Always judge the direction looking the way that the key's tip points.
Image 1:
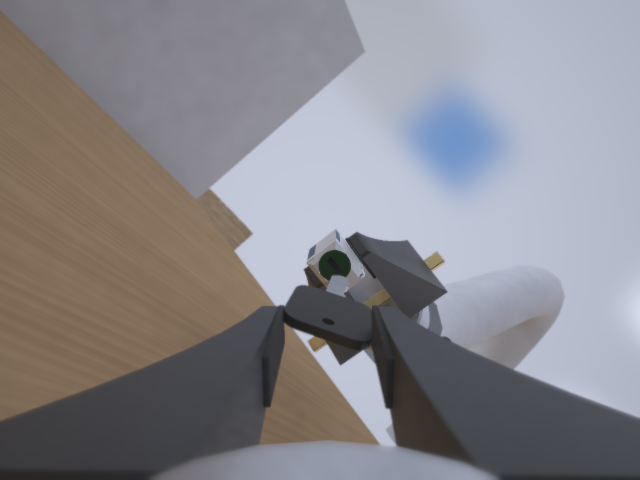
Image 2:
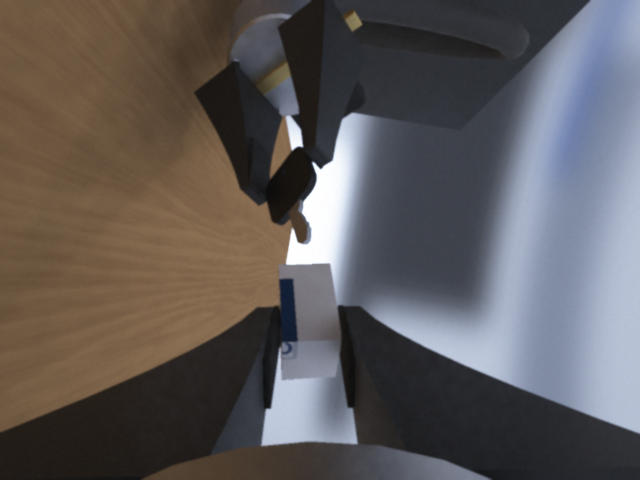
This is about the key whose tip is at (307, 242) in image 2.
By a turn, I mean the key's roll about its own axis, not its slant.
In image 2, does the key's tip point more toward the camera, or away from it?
toward
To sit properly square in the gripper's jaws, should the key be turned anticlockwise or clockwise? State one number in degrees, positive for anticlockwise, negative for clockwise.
17
